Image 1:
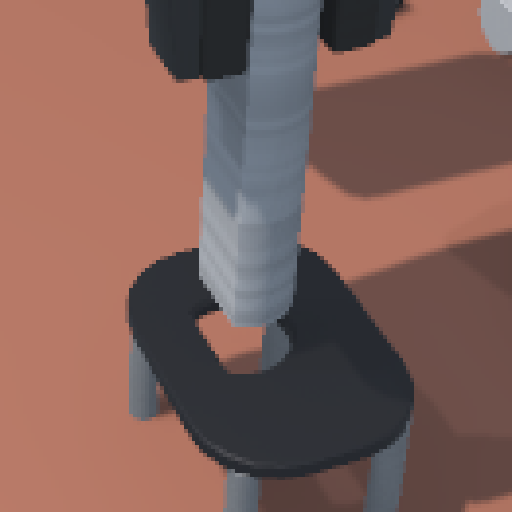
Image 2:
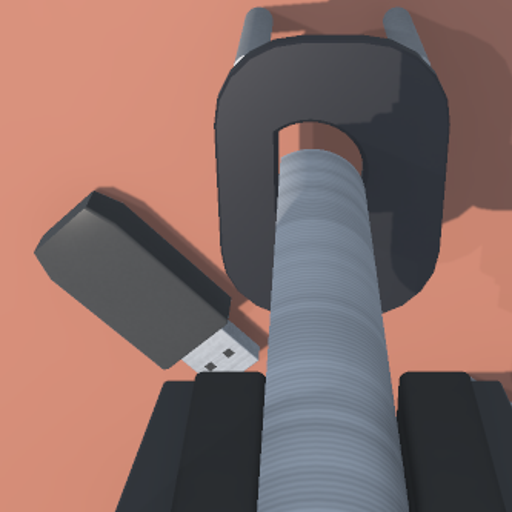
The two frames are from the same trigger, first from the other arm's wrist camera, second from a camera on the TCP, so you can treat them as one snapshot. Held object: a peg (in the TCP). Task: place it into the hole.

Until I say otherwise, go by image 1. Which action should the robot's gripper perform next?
It's lined up and straight, so push it straight in.

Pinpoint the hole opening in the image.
[238, 332]

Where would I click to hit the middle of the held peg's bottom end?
[242, 292]

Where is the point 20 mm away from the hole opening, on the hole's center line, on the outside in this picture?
[245, 231]

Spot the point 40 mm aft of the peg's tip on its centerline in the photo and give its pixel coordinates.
[257, 69]

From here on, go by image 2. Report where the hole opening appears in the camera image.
[310, 172]

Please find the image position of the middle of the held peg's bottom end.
[311, 197]

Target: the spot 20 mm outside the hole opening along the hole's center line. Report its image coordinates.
[311, 242]

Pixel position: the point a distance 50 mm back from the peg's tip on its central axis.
[315, 468]

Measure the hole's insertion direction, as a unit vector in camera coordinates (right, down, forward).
[0.00, -0.42, 0.91]

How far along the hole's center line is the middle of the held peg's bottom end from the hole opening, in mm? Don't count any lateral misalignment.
8.0 mm

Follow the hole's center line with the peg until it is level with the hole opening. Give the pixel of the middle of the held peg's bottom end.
[311, 172]

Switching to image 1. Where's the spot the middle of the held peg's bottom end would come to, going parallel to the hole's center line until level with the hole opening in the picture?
[239, 331]
